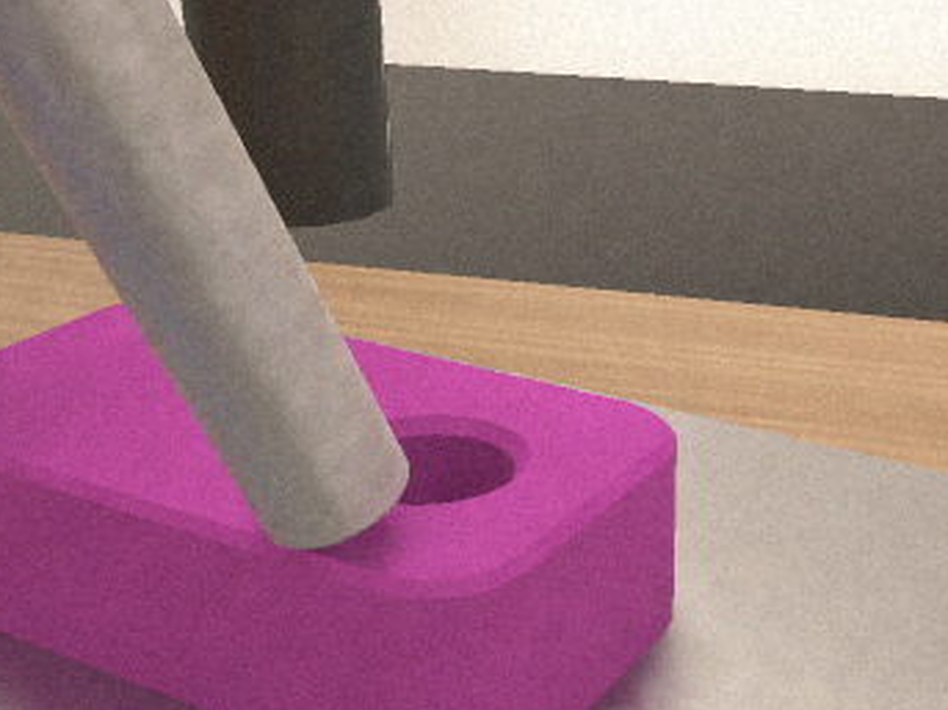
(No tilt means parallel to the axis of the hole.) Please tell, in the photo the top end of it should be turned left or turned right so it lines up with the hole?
right
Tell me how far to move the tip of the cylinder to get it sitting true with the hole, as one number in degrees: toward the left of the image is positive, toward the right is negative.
19°
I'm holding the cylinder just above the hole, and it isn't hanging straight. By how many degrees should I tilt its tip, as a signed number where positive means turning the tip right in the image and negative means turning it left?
-19°
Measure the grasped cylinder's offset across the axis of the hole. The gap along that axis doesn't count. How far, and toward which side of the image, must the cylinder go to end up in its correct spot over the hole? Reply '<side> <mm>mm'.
right 8.2mm
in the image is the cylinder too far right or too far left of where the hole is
too far left
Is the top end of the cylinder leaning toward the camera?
Yes
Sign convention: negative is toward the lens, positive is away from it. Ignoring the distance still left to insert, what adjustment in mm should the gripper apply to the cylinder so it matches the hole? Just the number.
12.7
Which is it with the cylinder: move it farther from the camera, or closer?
Move it farther from the camera, 12.7 mm.
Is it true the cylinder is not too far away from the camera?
Yes
